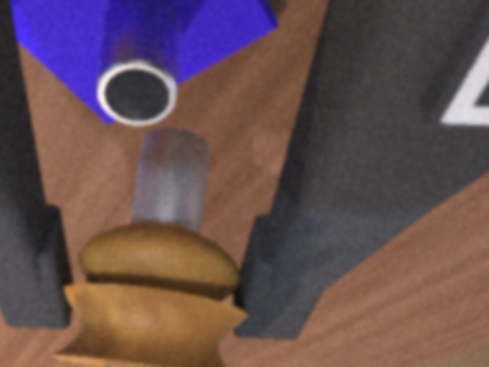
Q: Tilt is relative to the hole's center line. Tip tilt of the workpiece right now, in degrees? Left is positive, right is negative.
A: -5.1°
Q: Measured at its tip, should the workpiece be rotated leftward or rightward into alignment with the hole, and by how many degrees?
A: Leftward, 5.1°
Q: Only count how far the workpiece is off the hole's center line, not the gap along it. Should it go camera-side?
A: No.
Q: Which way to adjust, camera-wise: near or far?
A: Far.
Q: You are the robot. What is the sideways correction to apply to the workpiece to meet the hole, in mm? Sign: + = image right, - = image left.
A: -7.0 mm
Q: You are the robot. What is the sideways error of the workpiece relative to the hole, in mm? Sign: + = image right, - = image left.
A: +7.0 mm
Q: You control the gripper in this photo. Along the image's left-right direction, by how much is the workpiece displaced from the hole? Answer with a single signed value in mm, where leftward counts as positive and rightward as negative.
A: -7.0 mm
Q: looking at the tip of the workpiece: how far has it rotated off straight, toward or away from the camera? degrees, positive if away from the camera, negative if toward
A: -16.2°
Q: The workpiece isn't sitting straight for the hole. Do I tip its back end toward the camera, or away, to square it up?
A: Toward
